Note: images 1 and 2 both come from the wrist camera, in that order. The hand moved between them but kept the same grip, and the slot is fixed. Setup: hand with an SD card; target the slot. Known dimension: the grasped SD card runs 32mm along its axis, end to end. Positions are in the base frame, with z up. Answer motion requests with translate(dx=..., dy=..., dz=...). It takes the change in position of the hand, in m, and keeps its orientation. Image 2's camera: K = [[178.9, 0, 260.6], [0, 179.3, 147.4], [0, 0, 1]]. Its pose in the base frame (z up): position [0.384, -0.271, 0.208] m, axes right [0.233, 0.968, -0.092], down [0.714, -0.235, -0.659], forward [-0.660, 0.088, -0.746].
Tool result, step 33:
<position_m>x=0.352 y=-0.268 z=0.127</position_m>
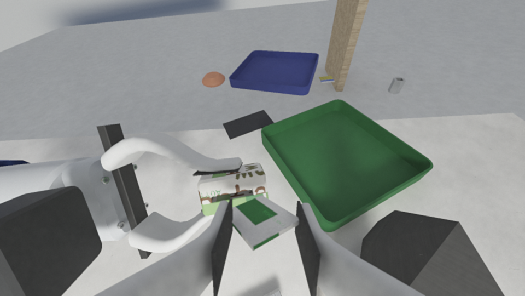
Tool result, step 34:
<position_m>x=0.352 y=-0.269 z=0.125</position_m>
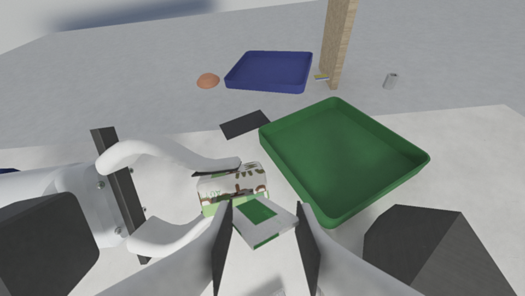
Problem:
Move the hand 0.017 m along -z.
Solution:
translate(dx=0.000, dy=0.000, dz=-0.017)
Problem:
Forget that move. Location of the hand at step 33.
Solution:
x=0.352 y=-0.268 z=0.127
